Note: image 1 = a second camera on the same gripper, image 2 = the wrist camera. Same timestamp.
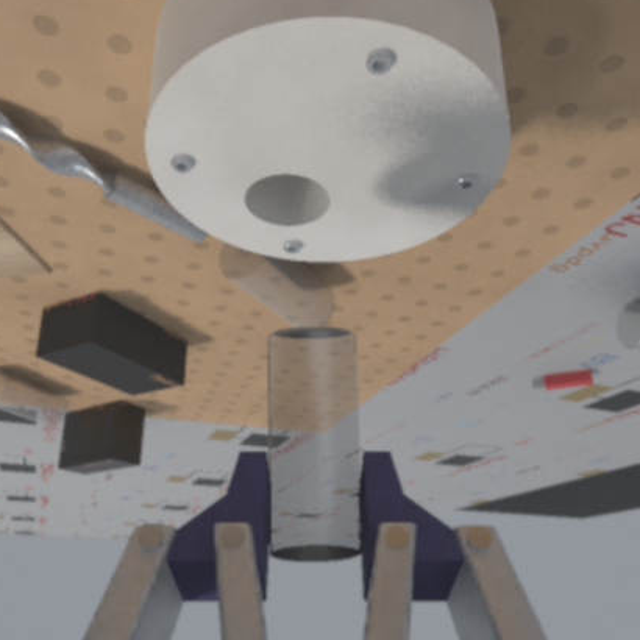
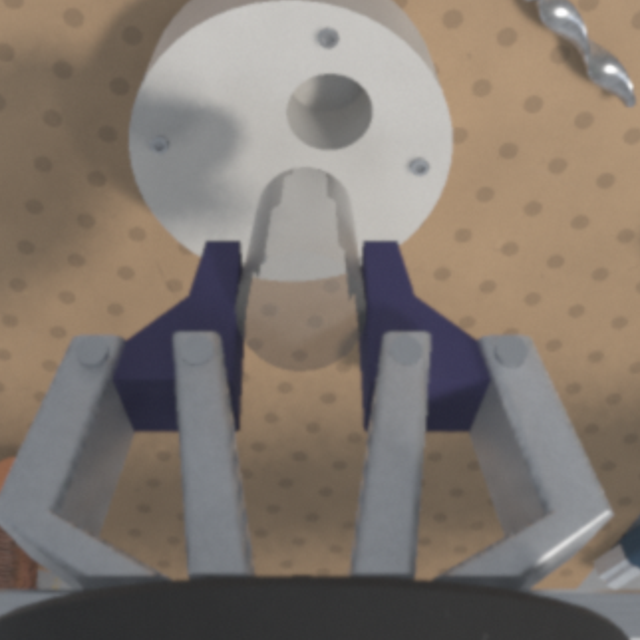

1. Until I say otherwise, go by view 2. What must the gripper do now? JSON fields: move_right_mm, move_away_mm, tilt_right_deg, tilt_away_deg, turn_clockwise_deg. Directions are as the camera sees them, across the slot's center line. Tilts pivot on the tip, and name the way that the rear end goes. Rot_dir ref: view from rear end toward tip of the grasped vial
{"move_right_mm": 6.3, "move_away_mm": -3.7, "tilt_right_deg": 0, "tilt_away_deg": 16, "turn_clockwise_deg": 0}
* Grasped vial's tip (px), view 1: x=312, y=333
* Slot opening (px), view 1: x=287, y=201
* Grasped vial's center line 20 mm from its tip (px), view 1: x=313, y=423
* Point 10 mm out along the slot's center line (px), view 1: x=286, y=236
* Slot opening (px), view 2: x=329, y=112
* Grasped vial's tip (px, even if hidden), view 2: x=304, y=211
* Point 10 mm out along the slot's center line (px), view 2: x=330, y=132
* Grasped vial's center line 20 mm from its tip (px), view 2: x=303, y=246
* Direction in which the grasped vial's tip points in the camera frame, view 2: [0.02, -0.26, 0.97]
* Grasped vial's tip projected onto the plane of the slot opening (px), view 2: x=304, y=127
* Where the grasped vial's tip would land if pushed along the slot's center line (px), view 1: x=312, y=191
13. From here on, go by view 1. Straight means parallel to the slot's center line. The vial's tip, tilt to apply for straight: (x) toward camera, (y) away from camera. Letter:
y
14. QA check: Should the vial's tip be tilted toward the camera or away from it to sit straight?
The tip should be tilted 16° away from the camera.
